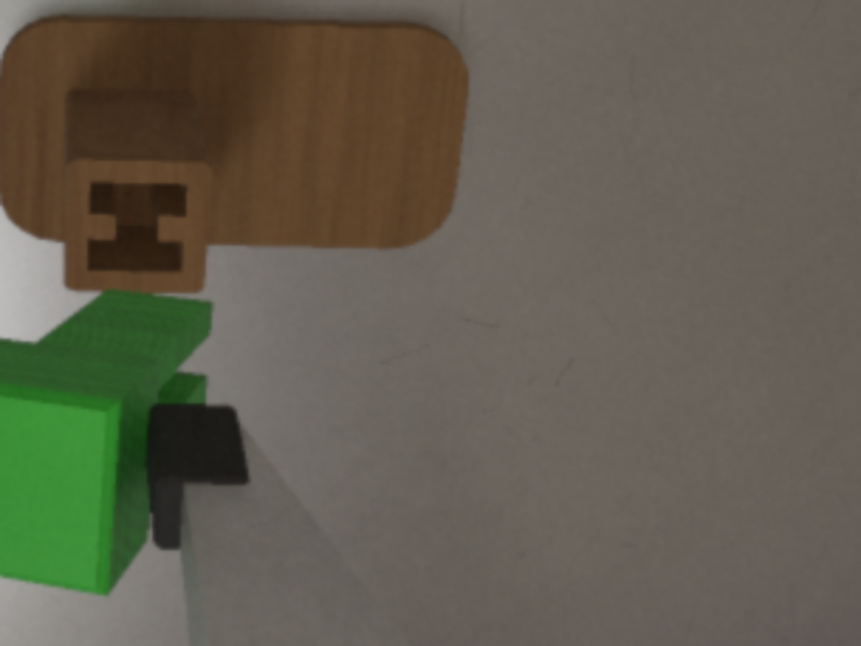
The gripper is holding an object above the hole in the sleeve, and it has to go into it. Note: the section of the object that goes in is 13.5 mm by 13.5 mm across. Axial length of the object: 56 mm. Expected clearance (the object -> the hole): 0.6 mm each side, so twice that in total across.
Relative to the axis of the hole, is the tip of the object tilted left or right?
Right

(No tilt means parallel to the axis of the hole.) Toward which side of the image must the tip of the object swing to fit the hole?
Left

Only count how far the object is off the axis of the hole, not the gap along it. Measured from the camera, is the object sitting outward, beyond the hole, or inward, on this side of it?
Inward

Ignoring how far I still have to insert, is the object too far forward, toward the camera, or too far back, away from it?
It's too far forward.

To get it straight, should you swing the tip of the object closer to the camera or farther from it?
closer

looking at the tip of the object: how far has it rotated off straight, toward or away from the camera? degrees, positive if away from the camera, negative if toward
+16°
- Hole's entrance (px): (136, 227)
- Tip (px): (156, 347)
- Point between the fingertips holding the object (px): (38, 433)
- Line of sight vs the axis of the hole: 24°
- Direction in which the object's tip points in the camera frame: [0.31, -0.14, 0.94]
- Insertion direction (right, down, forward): [0.01, -0.37, 0.93]
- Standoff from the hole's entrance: 47 mm
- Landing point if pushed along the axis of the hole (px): (139, 203)
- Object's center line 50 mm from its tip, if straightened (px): (185, 586)
